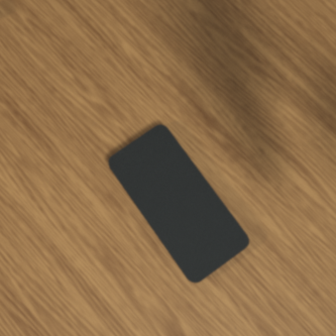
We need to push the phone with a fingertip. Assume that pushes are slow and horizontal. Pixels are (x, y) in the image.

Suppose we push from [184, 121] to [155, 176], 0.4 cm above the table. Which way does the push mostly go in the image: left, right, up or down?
down

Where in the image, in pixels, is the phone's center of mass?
[177, 201]

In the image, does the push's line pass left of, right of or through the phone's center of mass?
Left of it

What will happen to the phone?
It slides, and turns counterclockwise by about 30° (seen from above).
